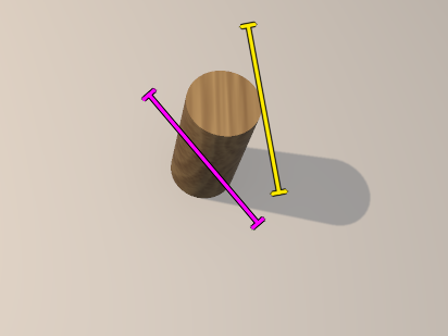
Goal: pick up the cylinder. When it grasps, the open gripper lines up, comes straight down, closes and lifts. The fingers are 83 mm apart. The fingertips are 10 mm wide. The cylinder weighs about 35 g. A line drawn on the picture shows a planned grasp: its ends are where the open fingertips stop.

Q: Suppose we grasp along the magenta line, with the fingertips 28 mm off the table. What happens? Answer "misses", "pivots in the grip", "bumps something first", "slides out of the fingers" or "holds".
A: holds
